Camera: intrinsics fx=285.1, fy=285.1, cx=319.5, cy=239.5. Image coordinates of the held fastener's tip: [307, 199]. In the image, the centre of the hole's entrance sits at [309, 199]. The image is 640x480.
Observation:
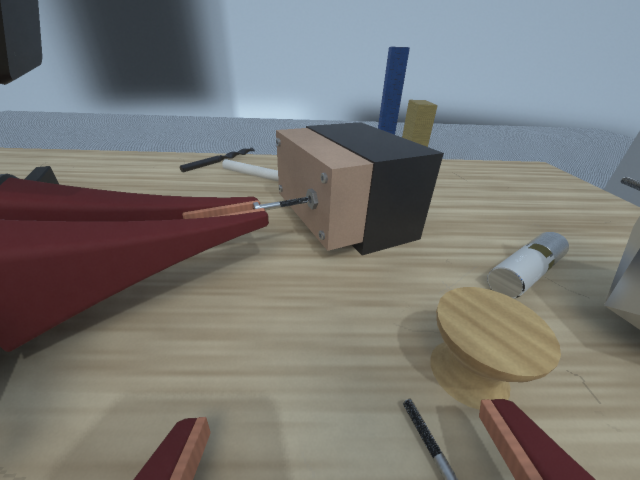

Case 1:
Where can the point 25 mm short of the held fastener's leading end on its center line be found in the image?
[254, 209]
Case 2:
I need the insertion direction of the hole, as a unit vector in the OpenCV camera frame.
[0.90, -0.21, 0.38]
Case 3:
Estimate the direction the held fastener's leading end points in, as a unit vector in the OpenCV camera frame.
[0.90, -0.22, 0.38]
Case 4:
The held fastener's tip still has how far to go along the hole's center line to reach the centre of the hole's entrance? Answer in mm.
1.2 mm
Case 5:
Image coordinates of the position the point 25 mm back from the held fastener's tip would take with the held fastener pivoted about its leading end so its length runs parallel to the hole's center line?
[254, 208]
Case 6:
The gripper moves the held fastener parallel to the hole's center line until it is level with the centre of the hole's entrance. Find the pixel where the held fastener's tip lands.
[309, 199]
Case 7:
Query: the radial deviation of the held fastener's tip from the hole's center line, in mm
0.1 mm
